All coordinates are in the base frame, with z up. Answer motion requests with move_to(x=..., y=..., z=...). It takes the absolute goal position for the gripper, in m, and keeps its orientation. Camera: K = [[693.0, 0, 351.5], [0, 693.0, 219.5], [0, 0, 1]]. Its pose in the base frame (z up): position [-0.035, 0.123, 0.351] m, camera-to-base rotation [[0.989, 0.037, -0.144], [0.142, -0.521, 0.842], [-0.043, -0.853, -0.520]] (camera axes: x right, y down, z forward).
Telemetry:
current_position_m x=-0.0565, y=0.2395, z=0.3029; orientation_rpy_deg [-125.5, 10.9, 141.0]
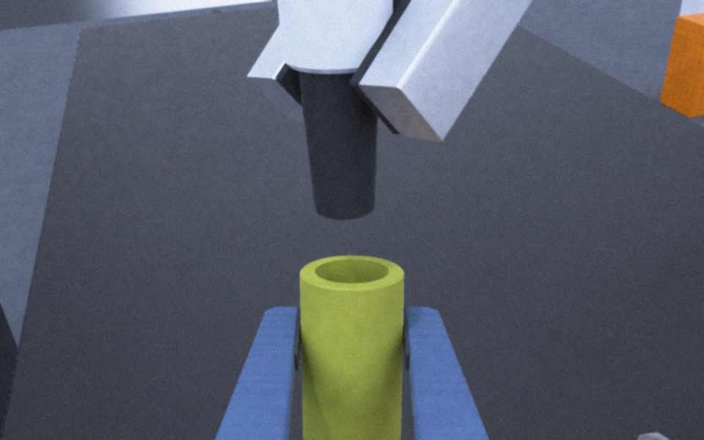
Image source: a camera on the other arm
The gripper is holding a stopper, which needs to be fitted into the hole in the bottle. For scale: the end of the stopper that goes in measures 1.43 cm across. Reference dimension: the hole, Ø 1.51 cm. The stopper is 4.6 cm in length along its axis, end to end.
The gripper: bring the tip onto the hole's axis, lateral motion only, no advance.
move_to(x=-0.0549, y=0.2383, z=0.3033)

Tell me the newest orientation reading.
[-125.5, 10.9, 141.0]

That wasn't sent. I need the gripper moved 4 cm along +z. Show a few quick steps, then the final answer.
Now at x=-0.0565, y=0.2395, z=0.3029
Move by x=0.0000, y=0.0000, z=0.0400
x: -0.0565 + 0.0000 = -0.0565
y: 0.2395 + 0.0000 = 0.2395
z: 0.3029 + 0.0400 = 0.3429
Final answer: move_to(x=-0.0565, y=0.2395, z=0.3429)
